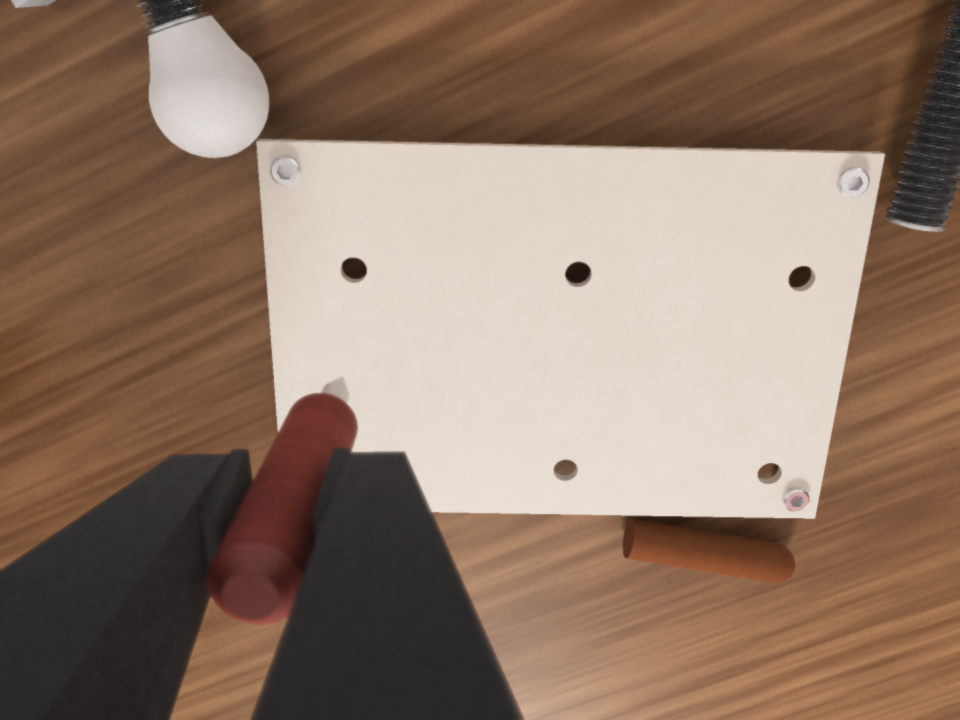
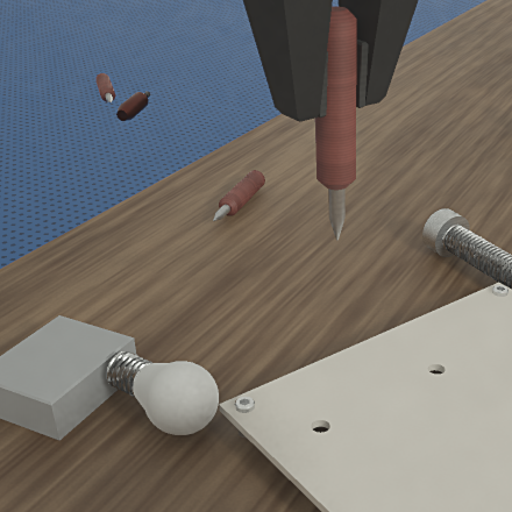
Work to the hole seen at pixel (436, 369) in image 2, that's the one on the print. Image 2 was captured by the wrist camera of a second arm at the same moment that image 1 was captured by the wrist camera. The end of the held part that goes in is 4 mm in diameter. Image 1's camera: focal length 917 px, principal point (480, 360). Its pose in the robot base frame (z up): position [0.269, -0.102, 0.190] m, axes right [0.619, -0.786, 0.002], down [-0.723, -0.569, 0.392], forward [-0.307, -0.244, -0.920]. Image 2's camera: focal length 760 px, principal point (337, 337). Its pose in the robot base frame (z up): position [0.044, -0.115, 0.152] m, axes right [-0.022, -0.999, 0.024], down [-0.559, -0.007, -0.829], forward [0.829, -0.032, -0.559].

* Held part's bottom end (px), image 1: (342, 378)
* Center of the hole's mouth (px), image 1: (578, 274)
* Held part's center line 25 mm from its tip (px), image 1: (309, 456)
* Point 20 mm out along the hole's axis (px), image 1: (589, 307)
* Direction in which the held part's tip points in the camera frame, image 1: [0.02, -0.36, 0.93]
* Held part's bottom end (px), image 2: (337, 239)
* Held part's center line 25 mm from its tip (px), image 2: (335, 140)
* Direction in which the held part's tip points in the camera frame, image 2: [0.01, 0.83, 0.55]
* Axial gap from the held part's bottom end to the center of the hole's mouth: 57 mm
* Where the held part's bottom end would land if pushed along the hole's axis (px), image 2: (332, 416)
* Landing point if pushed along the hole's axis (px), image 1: (379, 264)
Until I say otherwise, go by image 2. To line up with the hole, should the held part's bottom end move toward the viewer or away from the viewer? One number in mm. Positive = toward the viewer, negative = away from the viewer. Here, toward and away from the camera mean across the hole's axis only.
-27
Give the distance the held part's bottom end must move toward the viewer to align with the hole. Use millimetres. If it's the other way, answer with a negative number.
-27
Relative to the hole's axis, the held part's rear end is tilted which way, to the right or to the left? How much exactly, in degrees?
2° left
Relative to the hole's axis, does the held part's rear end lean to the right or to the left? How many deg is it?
2° left
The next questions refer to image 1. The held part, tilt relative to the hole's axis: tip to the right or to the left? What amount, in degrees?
1° right
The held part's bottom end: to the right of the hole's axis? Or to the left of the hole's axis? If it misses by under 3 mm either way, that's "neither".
Left
